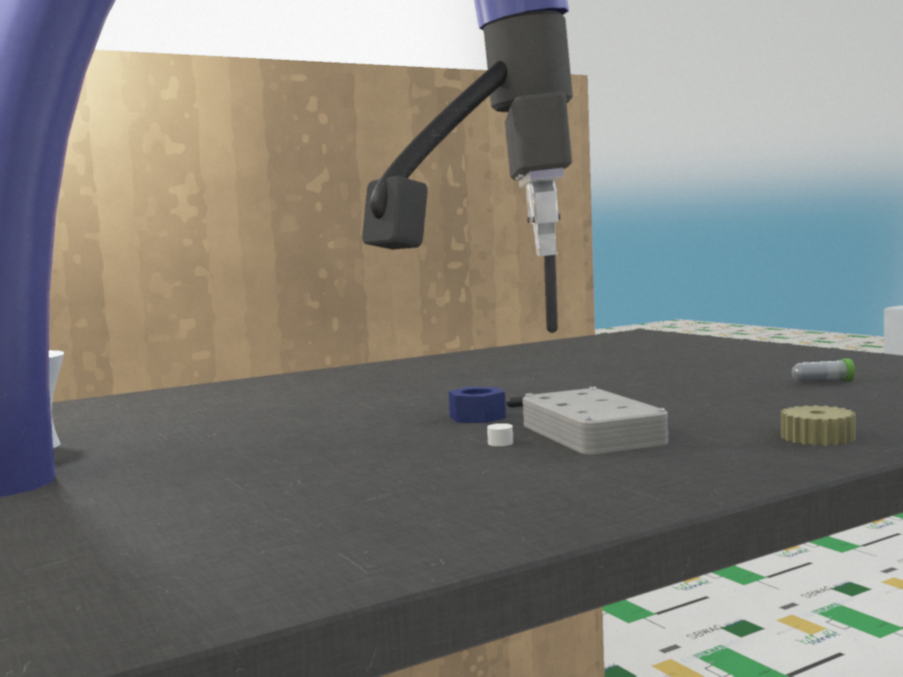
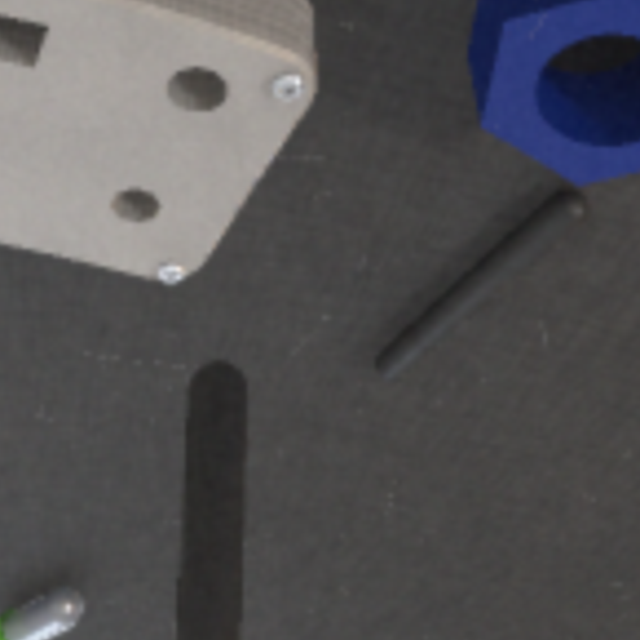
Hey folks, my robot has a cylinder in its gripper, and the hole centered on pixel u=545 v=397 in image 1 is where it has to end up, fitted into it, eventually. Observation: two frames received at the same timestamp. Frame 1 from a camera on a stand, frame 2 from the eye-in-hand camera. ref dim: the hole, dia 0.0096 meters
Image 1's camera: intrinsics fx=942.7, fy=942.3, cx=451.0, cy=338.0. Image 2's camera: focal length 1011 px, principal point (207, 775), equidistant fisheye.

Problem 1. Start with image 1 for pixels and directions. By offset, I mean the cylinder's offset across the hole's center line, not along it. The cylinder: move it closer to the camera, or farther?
Closer
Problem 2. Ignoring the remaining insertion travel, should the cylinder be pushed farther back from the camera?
No.
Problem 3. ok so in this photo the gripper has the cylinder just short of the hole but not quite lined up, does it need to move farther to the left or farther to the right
farther to the left
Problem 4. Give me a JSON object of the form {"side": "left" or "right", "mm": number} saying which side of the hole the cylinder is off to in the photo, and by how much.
{"side": "right", "mm": 6.7}
